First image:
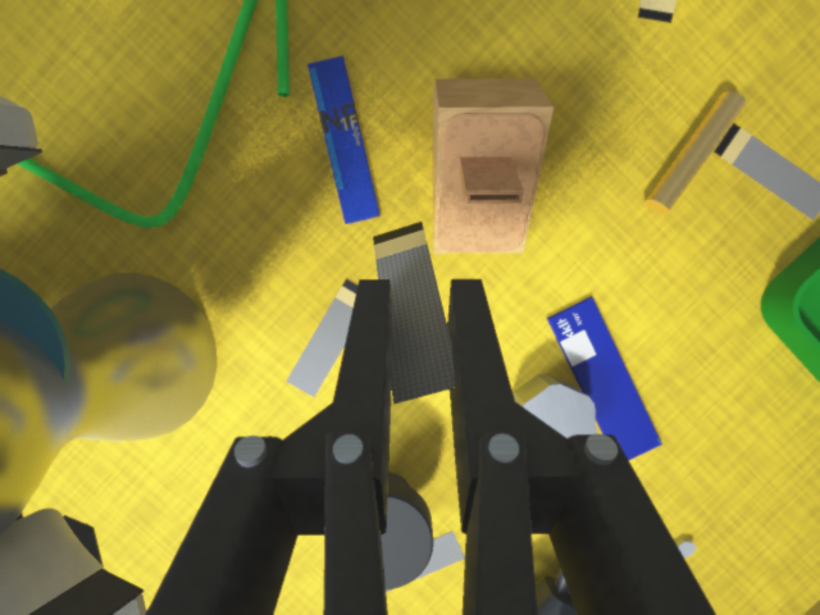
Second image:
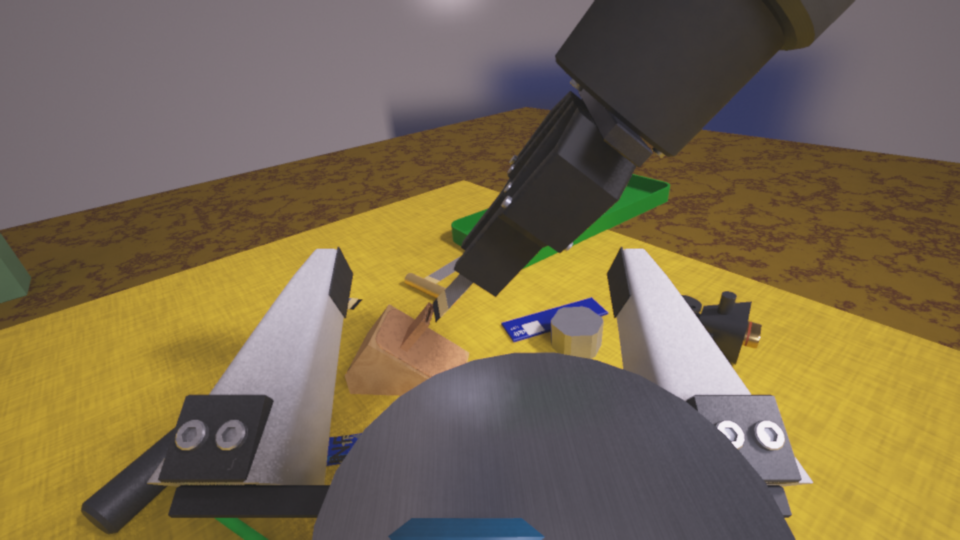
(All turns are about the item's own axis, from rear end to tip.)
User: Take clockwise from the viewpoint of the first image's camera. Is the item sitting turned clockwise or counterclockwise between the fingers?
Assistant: Counterclockwise
